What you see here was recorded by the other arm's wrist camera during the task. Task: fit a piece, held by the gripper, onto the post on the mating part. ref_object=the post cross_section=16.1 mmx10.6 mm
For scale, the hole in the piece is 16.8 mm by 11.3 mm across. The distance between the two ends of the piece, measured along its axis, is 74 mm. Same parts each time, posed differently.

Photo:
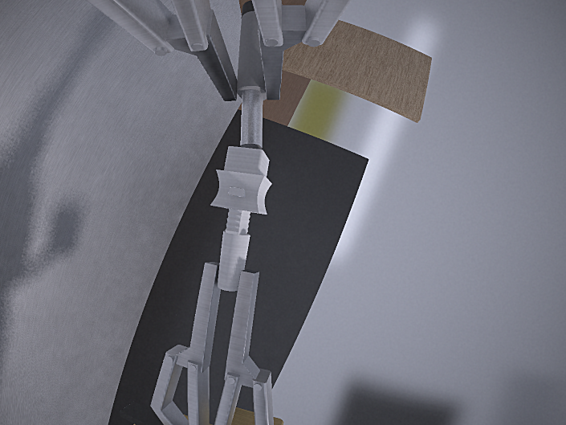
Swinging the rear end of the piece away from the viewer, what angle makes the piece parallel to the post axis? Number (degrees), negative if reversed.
0

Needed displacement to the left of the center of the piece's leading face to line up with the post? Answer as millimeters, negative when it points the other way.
-1

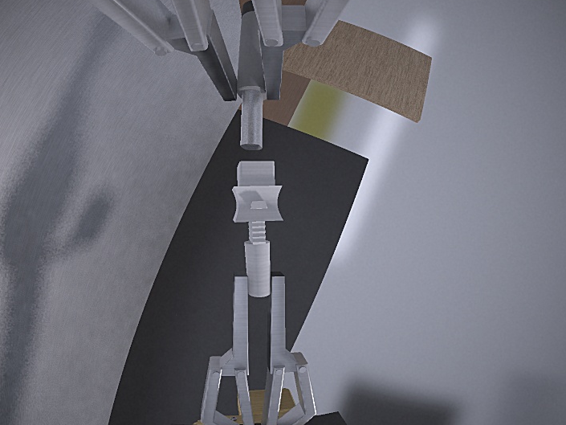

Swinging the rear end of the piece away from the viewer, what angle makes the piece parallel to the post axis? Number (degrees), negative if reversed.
-2

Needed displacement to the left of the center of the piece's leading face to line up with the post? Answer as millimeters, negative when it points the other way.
2

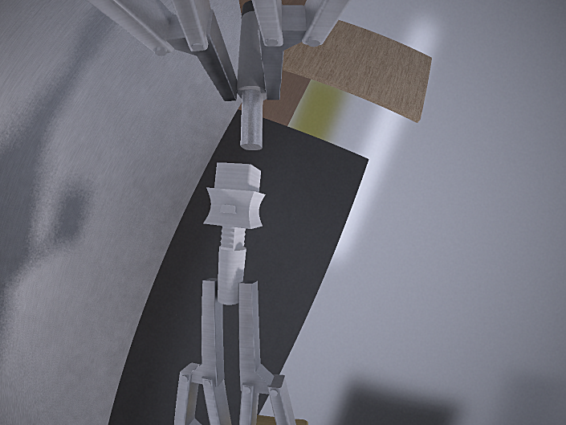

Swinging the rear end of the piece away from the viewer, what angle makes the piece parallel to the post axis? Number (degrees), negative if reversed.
-2

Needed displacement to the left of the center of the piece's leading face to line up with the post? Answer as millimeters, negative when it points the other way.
-6

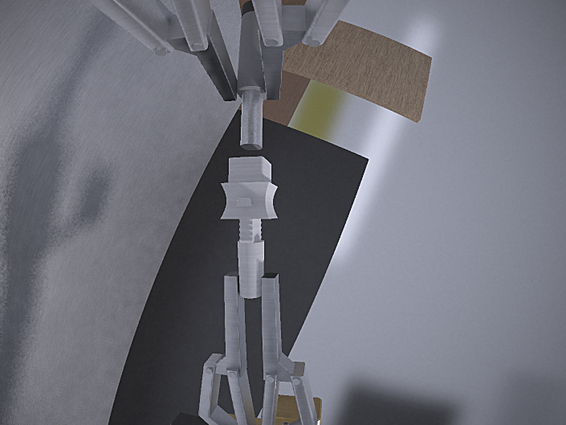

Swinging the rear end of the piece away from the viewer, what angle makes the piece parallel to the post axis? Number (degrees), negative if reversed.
0

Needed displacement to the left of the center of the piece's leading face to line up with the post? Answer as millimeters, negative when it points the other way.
0

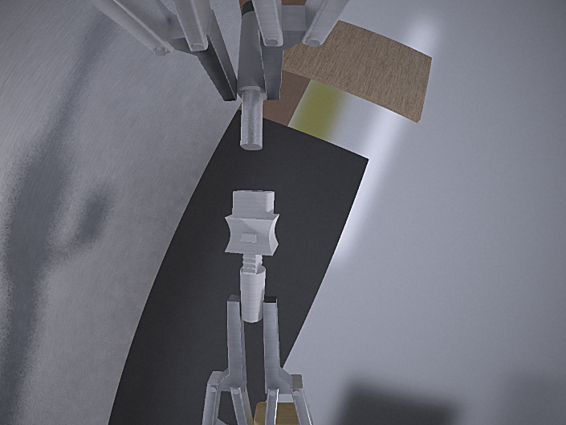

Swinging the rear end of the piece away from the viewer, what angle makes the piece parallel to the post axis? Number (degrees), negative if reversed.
-6

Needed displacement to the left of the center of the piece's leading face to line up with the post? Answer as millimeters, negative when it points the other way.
2

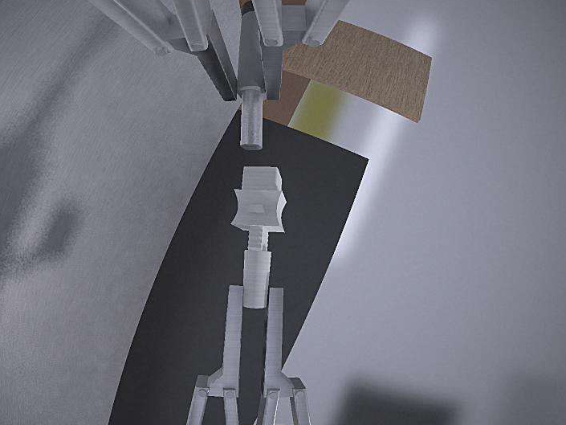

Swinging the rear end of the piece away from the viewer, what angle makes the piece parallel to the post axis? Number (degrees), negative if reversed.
10

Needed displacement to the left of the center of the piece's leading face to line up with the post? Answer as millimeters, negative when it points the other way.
7

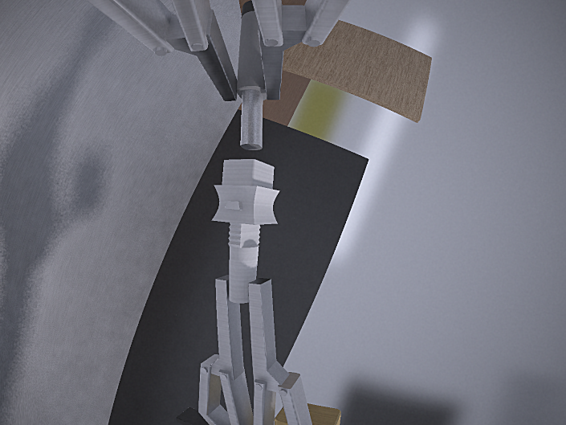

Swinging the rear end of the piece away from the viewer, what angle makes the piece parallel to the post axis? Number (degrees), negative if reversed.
-1

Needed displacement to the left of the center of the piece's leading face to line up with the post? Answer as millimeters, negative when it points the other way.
-1

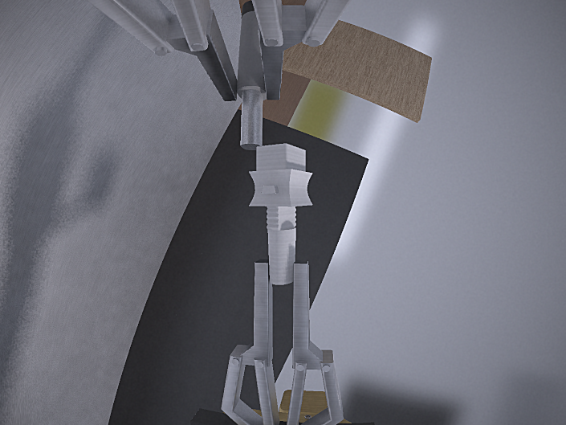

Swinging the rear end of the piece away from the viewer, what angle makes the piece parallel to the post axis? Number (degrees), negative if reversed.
-3

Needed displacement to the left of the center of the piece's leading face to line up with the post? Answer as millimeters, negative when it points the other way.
17
